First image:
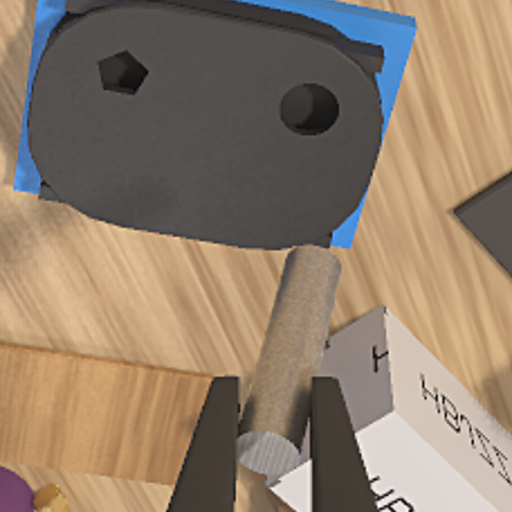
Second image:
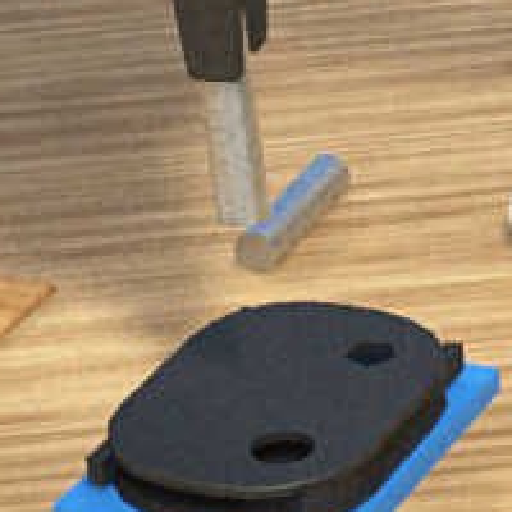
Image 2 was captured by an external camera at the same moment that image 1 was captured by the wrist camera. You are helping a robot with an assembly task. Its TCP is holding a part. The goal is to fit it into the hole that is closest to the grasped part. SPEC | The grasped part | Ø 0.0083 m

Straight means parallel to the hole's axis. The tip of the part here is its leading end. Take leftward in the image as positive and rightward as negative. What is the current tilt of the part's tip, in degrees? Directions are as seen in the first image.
-11°
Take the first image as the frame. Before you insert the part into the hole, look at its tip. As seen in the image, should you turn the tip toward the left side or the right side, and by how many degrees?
The left side, 11 degrees
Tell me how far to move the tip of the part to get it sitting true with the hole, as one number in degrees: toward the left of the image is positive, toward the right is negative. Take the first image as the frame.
11°
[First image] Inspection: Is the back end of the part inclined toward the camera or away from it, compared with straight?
The back end is inclined 6° away from the camera.
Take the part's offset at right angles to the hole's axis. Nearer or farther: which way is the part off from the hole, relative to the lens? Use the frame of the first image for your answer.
Farther
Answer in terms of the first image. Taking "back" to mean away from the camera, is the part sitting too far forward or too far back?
too far back
